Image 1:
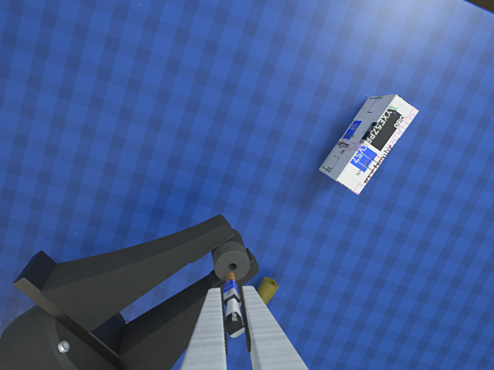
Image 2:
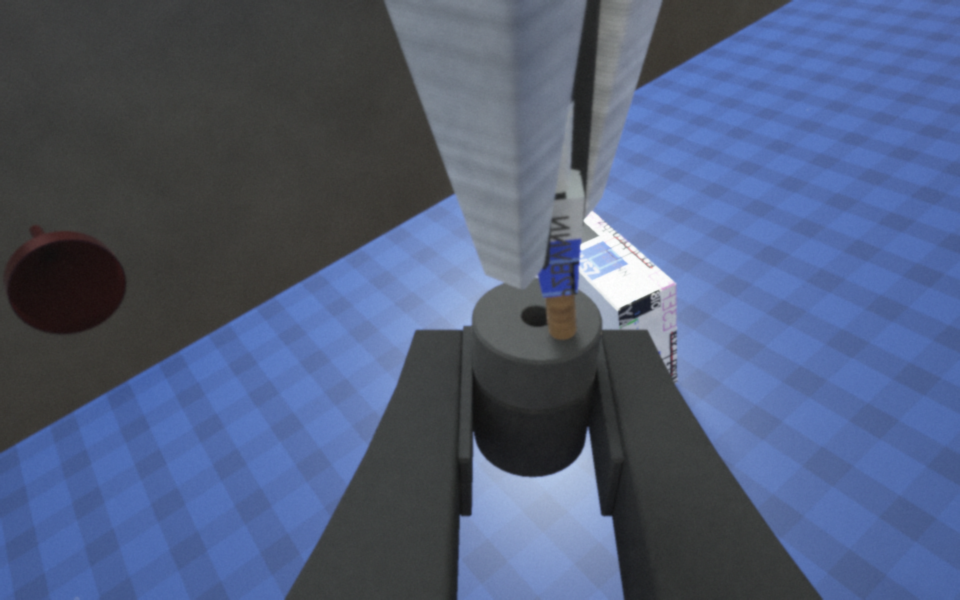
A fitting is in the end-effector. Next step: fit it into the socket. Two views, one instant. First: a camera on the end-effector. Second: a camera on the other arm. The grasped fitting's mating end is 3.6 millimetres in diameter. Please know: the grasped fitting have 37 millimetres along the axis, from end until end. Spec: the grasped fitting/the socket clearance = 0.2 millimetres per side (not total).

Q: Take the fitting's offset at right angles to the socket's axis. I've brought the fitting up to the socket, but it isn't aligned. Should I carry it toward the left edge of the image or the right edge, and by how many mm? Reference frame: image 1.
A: The right edge, 1.8 mm

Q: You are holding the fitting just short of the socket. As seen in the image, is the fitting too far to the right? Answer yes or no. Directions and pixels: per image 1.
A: No

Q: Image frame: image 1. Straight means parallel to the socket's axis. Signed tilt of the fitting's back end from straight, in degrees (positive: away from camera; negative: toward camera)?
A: -6°

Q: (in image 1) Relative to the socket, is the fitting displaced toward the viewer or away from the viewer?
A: Away from the viewer

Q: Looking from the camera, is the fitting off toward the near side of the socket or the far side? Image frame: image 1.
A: Far side

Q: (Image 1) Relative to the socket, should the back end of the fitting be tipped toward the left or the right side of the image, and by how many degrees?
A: Toward the right side, 4 degrees

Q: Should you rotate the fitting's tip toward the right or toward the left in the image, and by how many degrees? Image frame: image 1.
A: Toward the left, 4°
